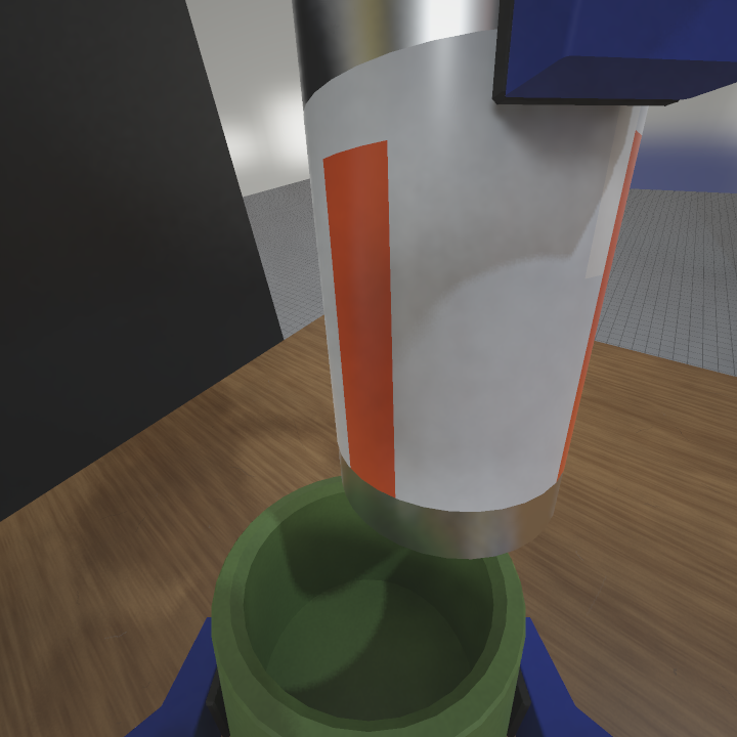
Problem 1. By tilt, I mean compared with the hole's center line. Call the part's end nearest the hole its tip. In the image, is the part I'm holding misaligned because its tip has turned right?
Yes
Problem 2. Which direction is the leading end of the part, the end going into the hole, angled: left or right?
right
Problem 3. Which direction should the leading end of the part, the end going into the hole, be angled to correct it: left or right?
left
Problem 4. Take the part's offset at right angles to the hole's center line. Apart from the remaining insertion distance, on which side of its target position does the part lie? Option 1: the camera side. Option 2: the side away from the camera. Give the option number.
2
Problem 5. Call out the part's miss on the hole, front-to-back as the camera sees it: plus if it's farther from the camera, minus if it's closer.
+6 mm
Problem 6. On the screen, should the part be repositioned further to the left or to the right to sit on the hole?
It should be repositioned further to the left.
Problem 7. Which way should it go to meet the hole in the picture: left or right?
Left
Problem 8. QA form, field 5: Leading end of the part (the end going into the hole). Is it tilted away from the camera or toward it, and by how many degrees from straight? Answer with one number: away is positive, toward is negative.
7°
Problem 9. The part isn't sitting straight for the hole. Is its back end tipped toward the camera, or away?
Toward
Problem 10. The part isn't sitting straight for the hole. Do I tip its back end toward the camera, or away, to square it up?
Away
